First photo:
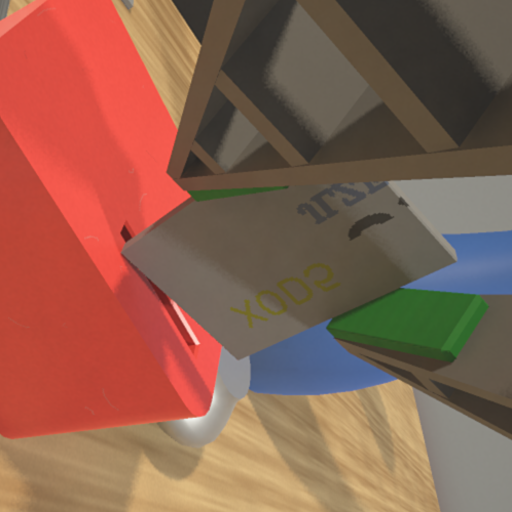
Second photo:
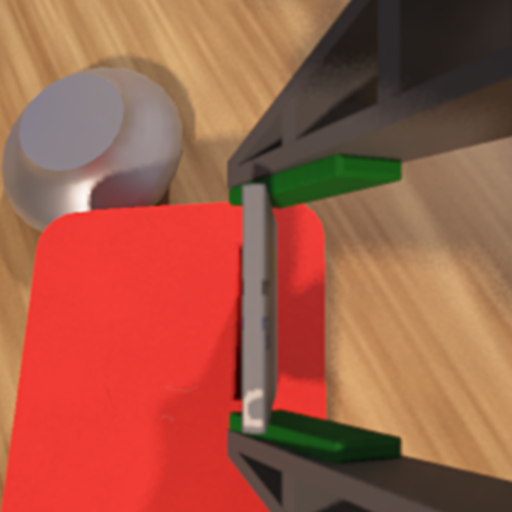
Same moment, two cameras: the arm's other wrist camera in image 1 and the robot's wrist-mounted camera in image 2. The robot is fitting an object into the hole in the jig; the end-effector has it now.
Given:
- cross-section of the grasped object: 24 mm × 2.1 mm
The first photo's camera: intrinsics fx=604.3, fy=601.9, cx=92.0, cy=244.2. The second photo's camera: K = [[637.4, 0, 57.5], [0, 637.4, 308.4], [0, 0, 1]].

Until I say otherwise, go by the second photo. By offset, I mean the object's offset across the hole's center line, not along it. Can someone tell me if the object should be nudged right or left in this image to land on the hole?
It should be nudged left.

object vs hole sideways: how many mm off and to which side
3.6 mm, right

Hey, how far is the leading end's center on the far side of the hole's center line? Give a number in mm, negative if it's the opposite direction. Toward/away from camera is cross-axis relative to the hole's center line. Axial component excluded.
-0.9

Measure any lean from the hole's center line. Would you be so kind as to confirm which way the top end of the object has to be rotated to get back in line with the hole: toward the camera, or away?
Away
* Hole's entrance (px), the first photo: (162, 292)
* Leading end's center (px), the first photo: (181, 303)
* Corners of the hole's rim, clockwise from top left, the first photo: (126, 223), (198, 344), (195, 356), (122, 234)
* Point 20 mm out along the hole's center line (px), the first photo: (295, 260)
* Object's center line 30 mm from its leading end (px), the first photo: (376, 193)
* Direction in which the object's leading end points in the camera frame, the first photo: [-0.63, 0.47, 0.62]
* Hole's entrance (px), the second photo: (245, 317)
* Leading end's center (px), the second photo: (269, 308)
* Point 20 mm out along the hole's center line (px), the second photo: (229, 268)
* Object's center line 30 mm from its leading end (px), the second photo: (254, 308)
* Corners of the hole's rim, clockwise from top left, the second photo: (239, 242), (256, 241), (252, 398), (233, 397)
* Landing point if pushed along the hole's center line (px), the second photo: (271, 316)
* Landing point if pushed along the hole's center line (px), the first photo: (158, 309)
